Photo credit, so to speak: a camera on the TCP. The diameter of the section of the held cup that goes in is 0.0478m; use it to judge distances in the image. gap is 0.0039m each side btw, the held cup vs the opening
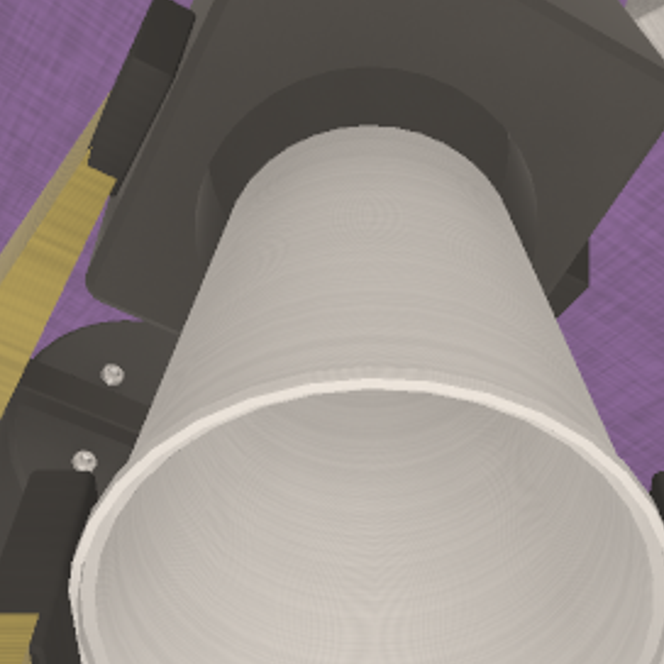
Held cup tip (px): (369,266)
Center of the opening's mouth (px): (367,236)
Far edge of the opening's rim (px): (382,379)
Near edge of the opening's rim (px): (349,68)
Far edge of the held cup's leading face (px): (382,388)
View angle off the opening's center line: 26 degrees
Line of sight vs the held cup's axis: 28 degrees
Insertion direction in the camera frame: [-0.05, -0.56, 0.83]
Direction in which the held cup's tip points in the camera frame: [-0.01, -0.57, 0.82]
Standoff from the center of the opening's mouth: 2.4 mm
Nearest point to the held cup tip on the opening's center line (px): (368,242)
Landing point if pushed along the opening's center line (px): (368,259)
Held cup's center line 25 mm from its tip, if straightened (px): (377,344)
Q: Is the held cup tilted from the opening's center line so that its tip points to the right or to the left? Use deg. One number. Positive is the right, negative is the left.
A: 2
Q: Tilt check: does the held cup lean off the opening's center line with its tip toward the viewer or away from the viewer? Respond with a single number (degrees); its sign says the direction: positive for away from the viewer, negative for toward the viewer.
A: 0
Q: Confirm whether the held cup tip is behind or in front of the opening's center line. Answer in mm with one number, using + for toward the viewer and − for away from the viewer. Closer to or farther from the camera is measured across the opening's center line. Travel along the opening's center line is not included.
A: -4.2
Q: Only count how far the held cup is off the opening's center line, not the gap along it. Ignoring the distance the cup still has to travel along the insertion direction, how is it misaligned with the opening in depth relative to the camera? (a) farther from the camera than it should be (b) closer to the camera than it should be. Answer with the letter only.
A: a
